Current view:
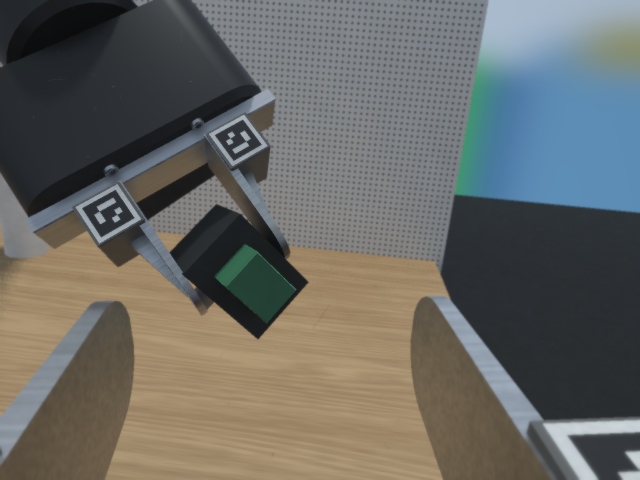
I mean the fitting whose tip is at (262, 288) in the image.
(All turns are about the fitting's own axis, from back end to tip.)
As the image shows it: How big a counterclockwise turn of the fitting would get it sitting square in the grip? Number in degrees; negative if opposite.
-15.2
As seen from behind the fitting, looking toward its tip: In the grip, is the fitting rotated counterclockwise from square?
no
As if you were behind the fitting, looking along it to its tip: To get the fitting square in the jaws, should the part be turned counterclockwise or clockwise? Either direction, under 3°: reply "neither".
counterclockwise
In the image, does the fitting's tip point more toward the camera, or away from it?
toward
